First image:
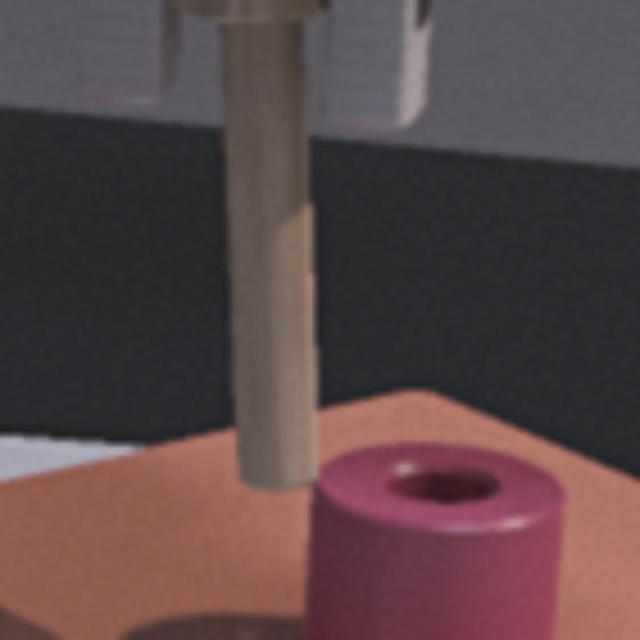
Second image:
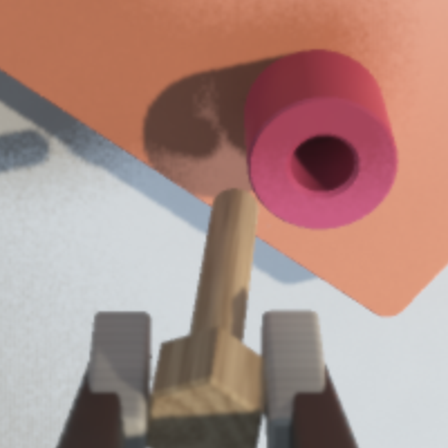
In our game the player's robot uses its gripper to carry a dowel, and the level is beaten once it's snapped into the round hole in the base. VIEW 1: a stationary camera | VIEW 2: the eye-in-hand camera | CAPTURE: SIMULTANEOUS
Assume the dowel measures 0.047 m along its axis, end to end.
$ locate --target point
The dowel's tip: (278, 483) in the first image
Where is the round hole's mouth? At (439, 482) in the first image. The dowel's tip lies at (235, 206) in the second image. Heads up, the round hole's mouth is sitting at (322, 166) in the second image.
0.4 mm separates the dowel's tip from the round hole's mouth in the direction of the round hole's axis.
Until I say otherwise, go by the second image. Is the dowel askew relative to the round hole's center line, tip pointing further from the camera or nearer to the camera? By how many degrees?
1.3° further
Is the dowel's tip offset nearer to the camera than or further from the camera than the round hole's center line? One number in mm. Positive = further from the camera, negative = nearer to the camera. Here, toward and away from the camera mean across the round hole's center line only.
4.5
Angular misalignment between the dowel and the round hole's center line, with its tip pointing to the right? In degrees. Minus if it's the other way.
5.2
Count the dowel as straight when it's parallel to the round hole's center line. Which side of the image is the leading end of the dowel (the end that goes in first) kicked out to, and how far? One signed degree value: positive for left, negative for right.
-5.2°
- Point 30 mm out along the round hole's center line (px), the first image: (465, 103)
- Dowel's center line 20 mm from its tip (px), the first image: (269, 228)
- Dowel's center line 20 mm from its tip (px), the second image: (223, 289)
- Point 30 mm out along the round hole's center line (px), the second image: (343, 295)
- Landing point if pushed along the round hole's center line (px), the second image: (235, 205)
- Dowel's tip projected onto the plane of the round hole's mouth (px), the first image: (278, 487)
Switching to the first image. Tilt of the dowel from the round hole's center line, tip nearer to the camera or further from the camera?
Nearer
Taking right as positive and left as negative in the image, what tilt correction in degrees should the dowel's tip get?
-5.1°
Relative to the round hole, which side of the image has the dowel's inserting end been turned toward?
Right
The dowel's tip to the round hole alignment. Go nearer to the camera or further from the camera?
Further
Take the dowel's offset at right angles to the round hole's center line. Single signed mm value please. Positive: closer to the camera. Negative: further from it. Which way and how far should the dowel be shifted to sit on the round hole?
-3.3
